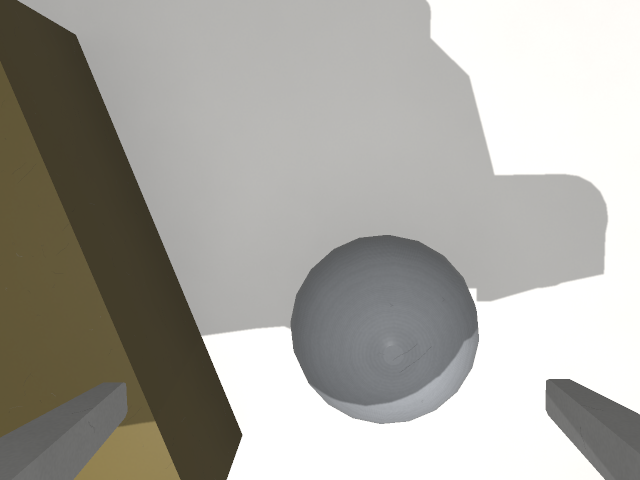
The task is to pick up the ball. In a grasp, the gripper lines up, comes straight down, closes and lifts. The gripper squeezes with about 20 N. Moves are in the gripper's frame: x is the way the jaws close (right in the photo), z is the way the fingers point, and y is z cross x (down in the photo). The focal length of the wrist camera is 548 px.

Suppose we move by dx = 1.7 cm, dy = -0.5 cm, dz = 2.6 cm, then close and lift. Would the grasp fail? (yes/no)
yes

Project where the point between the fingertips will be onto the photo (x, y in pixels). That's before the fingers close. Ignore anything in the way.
(392, 344)

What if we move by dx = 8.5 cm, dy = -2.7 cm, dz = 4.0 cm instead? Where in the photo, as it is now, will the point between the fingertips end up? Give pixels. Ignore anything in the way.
(610, 260)

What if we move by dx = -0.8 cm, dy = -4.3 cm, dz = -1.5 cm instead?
(292, 224)
